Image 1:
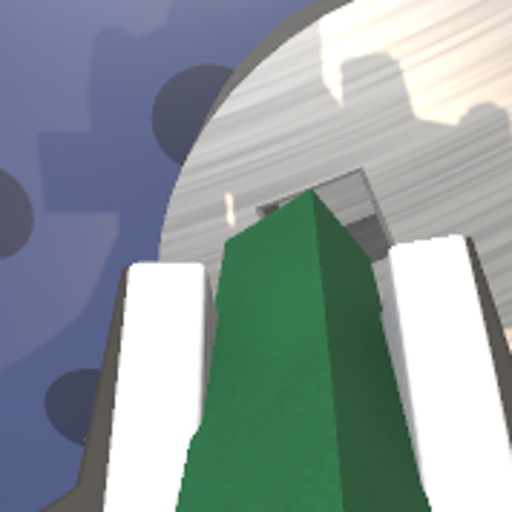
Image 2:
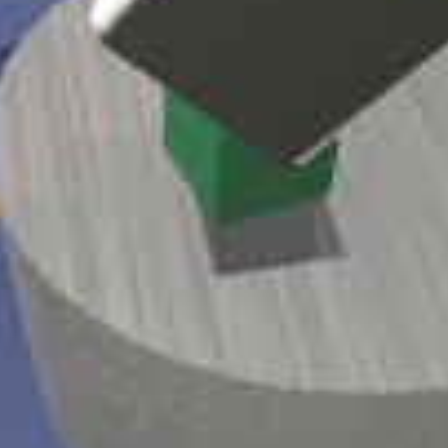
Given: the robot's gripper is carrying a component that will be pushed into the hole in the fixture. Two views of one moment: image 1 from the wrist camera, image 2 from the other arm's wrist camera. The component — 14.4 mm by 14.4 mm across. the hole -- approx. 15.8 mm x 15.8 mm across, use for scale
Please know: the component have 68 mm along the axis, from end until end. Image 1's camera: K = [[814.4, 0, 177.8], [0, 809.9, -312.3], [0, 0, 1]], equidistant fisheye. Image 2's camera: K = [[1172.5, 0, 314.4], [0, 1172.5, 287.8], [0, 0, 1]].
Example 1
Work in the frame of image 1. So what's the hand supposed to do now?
Swing the component's tail end 5° towards the camera, pivoting on its tip. Roll it 14° clockwise, as seen from its tail end. Shift the component 4.7 mm right and 2.5 mm away from the camera. Then slide it straight in.
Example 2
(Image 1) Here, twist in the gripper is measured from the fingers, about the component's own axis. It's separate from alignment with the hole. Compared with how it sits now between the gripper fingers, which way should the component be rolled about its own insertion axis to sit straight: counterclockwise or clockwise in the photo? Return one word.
clockwise
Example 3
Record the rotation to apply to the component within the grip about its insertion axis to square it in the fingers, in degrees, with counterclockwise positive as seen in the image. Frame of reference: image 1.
-31°
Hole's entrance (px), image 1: (328, 235)
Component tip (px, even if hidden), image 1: (297, 248)
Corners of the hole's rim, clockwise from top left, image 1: (261, 210), (359, 173), (394, 256), (298, 293)
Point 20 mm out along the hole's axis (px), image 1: (337, 280)
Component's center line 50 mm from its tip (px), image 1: (306, 468)
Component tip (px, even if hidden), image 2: (245, 174)
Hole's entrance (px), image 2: (269, 216)
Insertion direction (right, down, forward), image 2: [-0.02, 0.67, 0.74]
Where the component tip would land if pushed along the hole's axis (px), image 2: (247, 243)
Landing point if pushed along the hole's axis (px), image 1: (296, 225)
